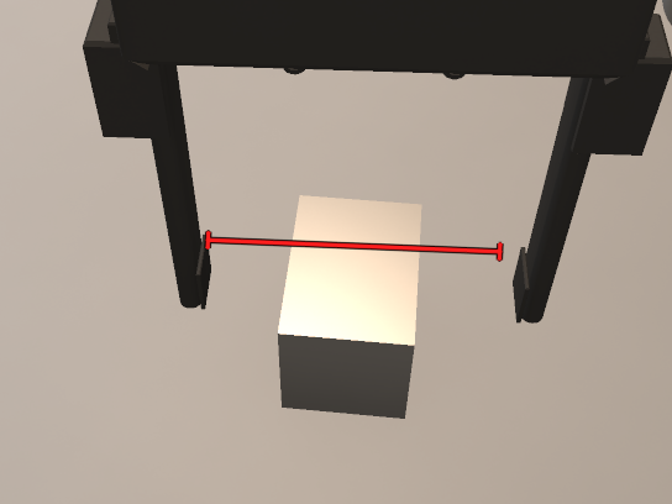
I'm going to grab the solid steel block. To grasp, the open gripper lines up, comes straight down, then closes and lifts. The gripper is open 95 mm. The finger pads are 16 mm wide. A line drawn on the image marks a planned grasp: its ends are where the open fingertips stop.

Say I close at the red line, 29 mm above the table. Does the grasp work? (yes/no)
yes
